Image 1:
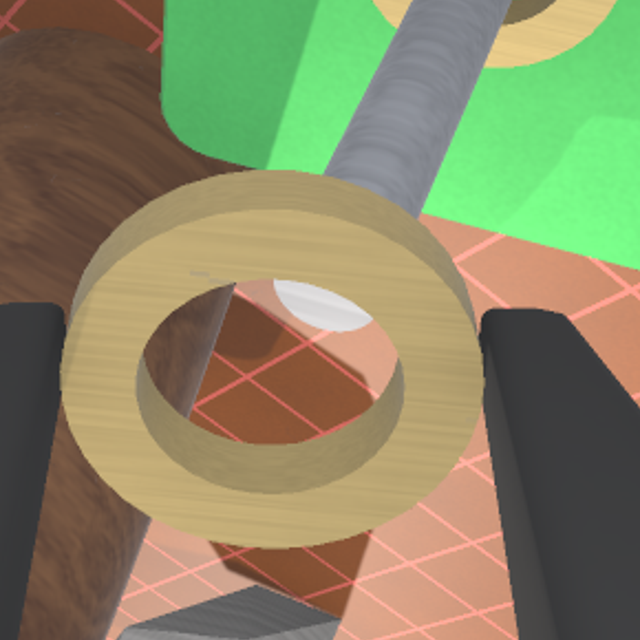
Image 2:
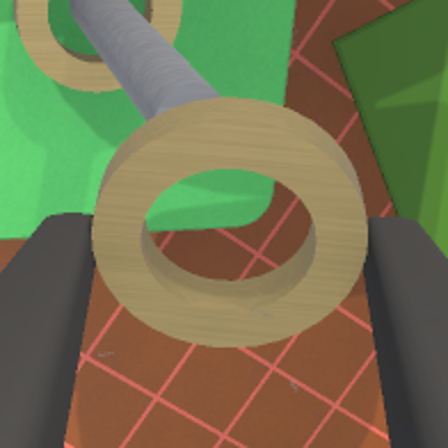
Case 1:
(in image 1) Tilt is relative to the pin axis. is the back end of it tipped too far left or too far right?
right
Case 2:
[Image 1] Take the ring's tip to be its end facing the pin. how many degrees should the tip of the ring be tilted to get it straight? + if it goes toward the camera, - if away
+14°
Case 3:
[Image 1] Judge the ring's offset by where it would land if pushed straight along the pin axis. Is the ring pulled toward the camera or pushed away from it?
pulled
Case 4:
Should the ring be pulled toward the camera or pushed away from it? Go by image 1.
pushed
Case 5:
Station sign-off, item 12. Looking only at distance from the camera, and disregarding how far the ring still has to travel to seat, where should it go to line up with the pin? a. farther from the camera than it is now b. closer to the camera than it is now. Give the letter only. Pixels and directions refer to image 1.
a
